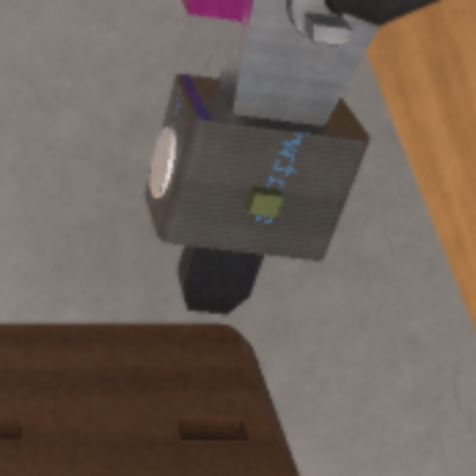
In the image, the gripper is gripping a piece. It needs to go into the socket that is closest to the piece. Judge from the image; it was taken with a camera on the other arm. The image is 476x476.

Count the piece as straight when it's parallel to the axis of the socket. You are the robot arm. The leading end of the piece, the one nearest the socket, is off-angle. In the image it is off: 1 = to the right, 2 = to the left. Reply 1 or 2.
2
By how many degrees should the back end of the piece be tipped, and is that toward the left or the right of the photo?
6°, toward the left.
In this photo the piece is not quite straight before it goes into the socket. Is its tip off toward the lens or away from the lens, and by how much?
Toward the lens, 3°
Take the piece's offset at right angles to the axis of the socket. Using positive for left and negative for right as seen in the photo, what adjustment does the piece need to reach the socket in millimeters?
-2.7 mm
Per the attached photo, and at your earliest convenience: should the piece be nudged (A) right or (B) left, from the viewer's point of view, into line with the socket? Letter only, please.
A
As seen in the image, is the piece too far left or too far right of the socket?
Too far left
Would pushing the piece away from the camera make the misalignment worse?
Yes
